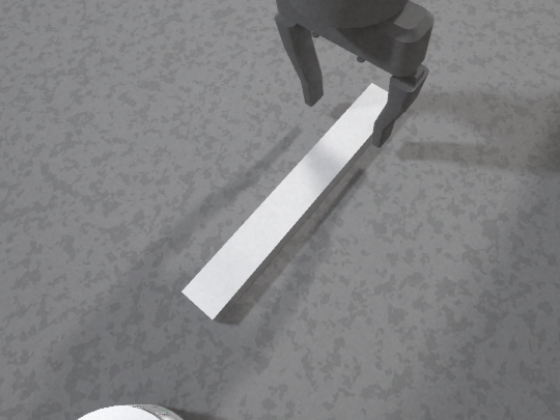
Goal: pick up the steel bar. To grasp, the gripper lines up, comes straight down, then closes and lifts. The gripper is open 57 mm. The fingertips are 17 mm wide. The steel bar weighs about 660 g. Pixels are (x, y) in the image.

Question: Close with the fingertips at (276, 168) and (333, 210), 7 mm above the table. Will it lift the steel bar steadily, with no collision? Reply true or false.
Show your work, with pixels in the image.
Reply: Way in: clear.
The fingers overlap it by 6 mm from their tips.
Width at the pads: 29 mm
Once gripped, the pads press on it head-on.
Weight: about 660 g
Center of mass: (303, 189), 1 mm horizontally from the middle of where it's gripped
The pads can hold that.
Answer: true
